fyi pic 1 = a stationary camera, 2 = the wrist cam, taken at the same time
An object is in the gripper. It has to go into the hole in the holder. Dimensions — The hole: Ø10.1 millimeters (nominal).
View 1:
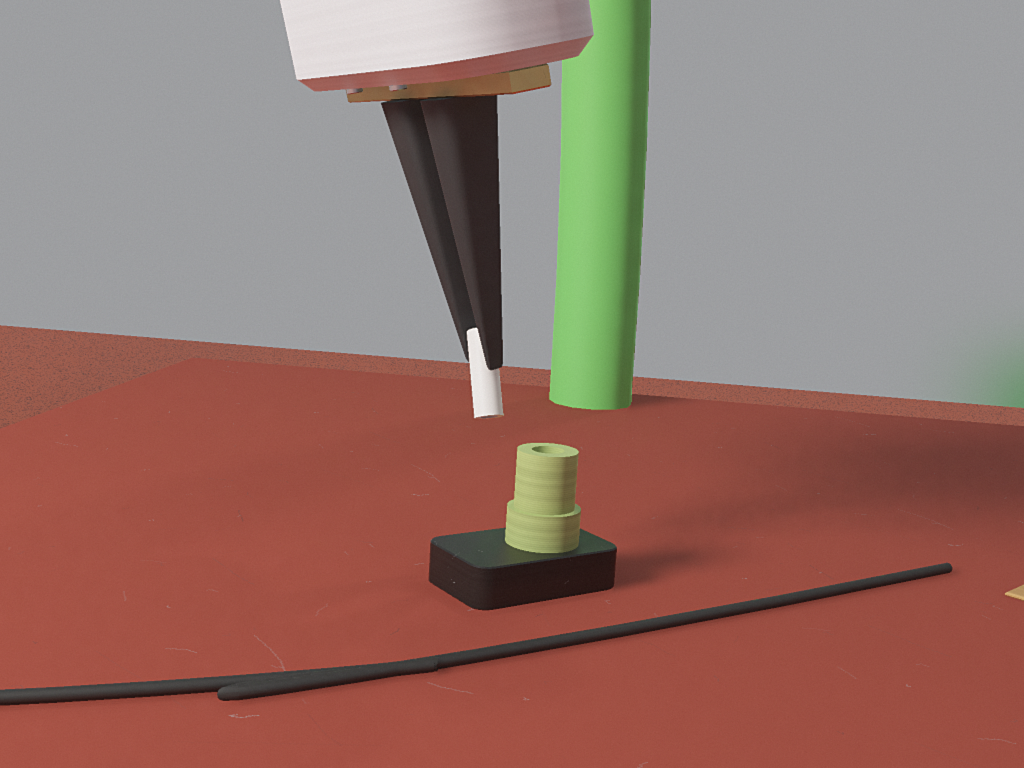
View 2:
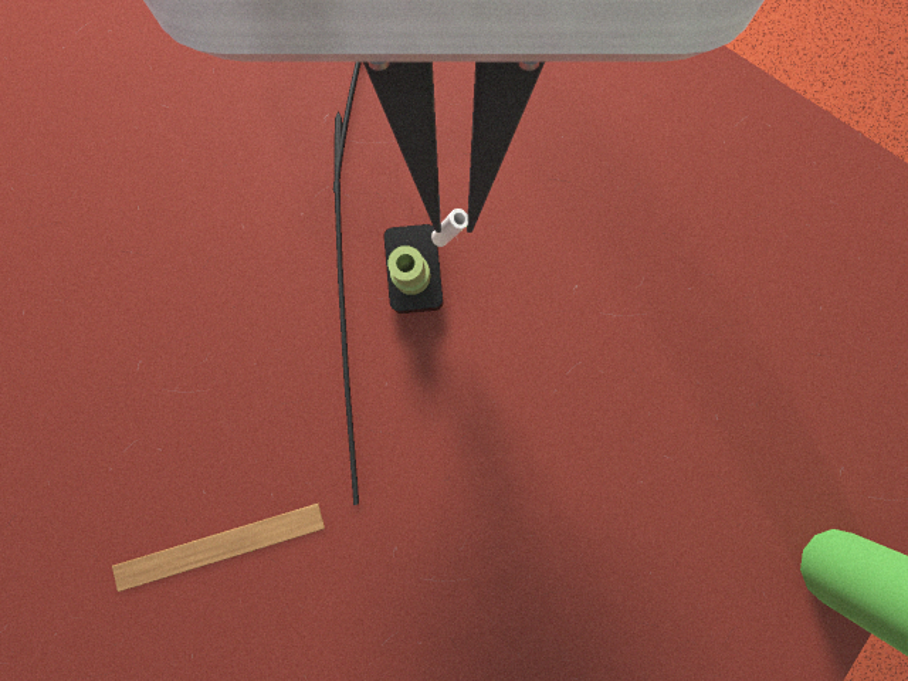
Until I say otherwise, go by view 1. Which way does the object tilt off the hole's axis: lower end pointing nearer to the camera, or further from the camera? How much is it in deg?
19 deg nearer
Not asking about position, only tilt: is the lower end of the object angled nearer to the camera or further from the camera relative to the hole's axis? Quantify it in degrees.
19 deg nearer
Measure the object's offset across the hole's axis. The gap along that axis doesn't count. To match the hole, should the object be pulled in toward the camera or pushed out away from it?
Pulled in
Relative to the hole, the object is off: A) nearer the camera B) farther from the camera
B
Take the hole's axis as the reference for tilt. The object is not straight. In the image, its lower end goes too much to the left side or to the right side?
right
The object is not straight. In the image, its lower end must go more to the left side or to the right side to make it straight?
left
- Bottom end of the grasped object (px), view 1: (489, 416)
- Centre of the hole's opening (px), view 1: (548, 449)
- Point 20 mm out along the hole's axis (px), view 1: (552, 385)
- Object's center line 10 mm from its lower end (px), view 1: (486, 385)
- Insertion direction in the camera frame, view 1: [-0.06, 0.98, 0.17]
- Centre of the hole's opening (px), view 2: (405, 263)
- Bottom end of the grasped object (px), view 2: (439, 237)
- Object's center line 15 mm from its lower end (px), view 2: (449, 228)
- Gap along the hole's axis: 6.8 mm
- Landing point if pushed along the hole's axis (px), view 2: (440, 242)
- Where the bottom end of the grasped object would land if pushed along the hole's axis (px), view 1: (487, 438)
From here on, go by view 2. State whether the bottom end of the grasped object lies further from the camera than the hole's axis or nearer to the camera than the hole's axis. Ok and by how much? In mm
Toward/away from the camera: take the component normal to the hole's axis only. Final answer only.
5.9 mm further
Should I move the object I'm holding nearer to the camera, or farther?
I should move it nearer.
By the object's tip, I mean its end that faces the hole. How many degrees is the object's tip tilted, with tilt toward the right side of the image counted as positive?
-19°
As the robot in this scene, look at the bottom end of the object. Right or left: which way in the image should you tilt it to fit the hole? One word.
right
